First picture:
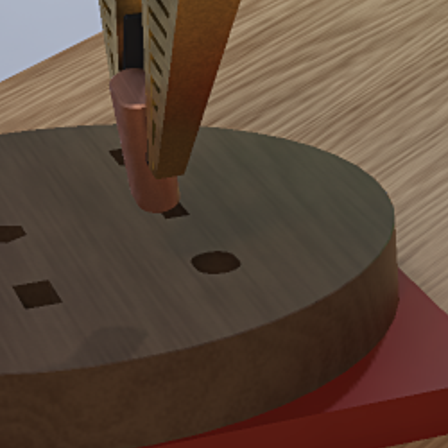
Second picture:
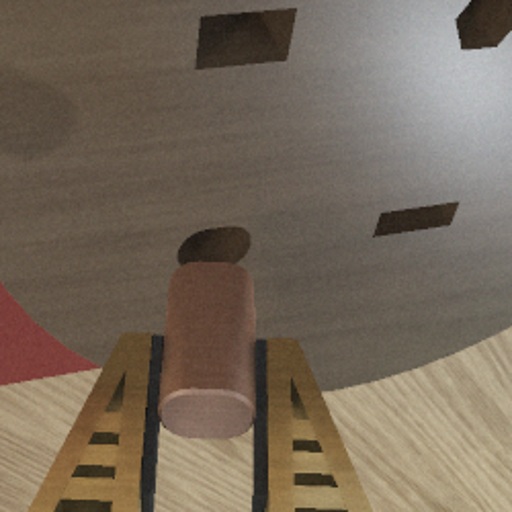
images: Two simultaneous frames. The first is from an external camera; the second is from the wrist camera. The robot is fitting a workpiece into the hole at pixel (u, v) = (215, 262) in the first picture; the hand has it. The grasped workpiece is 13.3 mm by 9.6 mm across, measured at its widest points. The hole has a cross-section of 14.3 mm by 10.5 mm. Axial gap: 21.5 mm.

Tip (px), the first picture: [155, 194]
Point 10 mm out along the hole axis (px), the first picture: [211, 220]
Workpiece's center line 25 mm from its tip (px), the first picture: [137, 102]
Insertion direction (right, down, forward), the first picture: [0.04, 0.84, 0.54]
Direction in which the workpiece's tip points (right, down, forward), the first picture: [0.04, 0.58, 0.81]
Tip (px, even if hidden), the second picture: [211, 285]
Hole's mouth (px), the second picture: [214, 249]
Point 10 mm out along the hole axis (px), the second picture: [231, 288]
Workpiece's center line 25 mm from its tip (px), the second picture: [207, 396]
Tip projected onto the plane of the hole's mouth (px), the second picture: [172, 194]
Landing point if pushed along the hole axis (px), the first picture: [166, 286]

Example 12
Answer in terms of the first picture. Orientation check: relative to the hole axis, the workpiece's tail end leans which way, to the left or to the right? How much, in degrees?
Left, 3°

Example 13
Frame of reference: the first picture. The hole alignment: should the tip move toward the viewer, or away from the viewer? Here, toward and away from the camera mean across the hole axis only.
Away

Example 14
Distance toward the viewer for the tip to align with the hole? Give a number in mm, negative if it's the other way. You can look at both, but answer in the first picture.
-12.1

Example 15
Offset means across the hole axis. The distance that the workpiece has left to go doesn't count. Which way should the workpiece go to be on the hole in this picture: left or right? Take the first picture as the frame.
right

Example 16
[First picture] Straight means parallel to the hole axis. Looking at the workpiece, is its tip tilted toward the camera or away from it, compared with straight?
away

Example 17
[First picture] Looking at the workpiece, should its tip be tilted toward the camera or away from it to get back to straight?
toward

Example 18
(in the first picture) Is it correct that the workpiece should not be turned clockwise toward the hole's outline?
No

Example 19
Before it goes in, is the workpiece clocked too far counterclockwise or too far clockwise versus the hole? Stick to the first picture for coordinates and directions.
counterclockwise

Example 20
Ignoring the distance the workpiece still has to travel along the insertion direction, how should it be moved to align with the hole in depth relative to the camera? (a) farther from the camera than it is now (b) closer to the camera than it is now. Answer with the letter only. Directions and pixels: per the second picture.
a

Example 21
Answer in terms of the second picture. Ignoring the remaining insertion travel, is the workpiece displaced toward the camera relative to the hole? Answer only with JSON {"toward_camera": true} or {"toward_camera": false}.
{"toward_camera": true}
